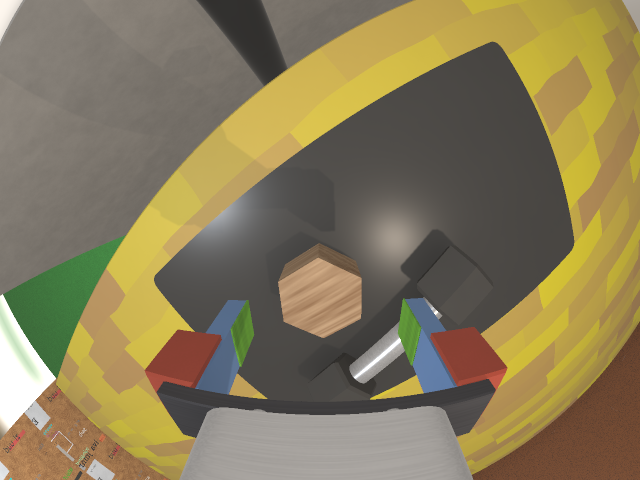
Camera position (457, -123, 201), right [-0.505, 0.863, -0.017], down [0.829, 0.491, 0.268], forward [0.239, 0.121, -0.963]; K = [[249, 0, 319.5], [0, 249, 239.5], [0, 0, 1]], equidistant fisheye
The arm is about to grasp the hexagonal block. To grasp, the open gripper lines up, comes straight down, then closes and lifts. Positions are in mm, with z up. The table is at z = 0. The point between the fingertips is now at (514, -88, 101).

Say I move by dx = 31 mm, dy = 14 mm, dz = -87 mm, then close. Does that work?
Yes.
